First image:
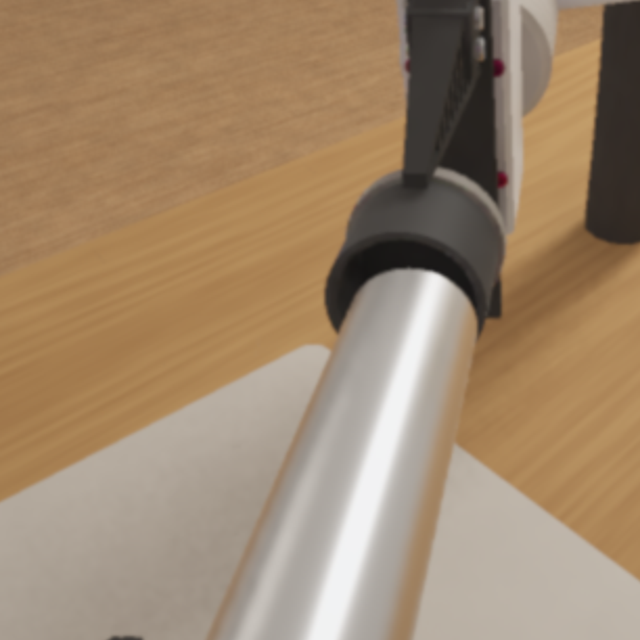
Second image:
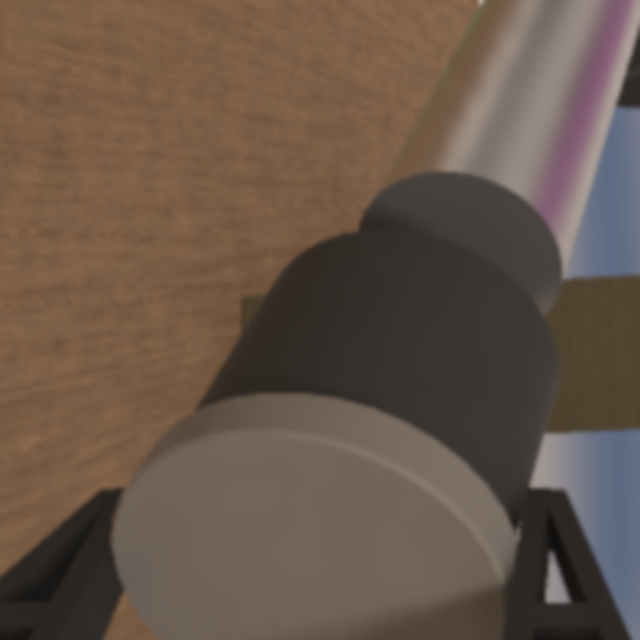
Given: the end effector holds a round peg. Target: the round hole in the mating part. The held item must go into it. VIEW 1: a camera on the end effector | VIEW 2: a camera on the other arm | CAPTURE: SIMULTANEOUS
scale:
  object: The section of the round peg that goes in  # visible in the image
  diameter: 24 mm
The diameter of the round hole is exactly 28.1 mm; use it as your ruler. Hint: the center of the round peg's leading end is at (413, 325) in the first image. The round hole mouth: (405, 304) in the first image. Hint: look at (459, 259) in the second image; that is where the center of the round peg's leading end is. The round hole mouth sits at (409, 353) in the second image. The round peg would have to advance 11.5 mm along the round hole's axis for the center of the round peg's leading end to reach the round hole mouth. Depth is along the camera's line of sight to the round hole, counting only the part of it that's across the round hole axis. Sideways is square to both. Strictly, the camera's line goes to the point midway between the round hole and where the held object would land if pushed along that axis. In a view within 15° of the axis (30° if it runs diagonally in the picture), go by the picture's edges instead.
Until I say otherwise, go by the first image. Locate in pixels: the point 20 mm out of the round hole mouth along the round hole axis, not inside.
(386, 361)
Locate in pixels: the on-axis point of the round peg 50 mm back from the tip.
(353, 513)
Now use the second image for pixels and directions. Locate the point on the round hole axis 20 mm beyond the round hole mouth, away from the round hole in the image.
(459, 238)
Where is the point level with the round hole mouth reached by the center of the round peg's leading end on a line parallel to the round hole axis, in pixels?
(429, 328)
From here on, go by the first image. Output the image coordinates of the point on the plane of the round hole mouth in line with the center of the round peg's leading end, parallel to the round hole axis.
(423, 294)
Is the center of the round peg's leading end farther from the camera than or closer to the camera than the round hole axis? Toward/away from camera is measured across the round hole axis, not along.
closer
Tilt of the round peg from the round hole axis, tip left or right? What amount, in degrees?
0°
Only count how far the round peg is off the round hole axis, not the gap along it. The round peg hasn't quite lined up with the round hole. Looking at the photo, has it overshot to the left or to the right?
It has overshot to the right.
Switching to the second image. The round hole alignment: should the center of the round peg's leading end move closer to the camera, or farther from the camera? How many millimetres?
farther, 4 mm
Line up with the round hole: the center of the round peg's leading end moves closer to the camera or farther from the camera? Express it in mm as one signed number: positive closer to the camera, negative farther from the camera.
-4
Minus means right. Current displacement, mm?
-1 mm
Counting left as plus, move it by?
1 mm
